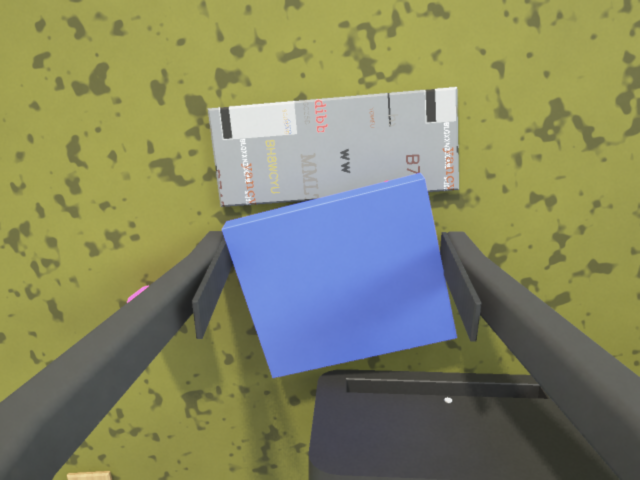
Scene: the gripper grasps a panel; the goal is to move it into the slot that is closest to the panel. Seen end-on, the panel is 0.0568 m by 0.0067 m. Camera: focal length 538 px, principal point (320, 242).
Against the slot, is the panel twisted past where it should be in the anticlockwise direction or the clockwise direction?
anticlockwise
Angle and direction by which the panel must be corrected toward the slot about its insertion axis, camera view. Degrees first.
2° clockwise
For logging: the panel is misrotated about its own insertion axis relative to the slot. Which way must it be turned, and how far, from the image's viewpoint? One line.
clockwise 2 degrees
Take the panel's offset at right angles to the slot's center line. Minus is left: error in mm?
-24.7 mm
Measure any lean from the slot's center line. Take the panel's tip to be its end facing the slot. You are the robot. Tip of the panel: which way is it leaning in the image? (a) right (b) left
a
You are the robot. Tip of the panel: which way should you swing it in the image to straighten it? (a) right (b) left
b
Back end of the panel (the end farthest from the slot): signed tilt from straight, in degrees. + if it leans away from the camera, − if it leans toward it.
-7°
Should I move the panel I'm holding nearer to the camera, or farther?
I should move it nearer.
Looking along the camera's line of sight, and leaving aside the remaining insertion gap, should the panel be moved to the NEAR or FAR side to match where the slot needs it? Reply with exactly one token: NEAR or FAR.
NEAR
